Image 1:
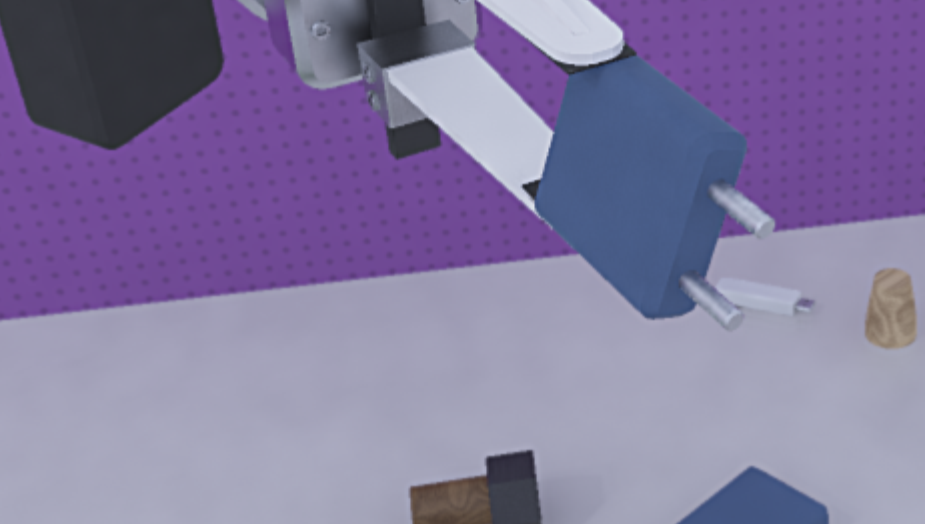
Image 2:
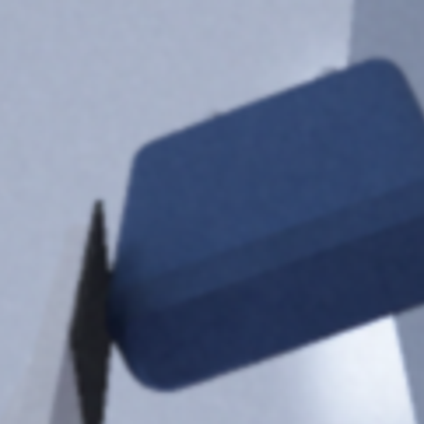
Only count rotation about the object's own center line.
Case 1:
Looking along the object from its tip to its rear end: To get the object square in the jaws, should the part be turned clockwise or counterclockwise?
Counterclockwise

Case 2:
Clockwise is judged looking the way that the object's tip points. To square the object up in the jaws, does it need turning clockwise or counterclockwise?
Clockwise

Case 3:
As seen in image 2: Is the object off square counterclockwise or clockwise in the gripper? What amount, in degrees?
Counterclockwise, 19.8 degrees
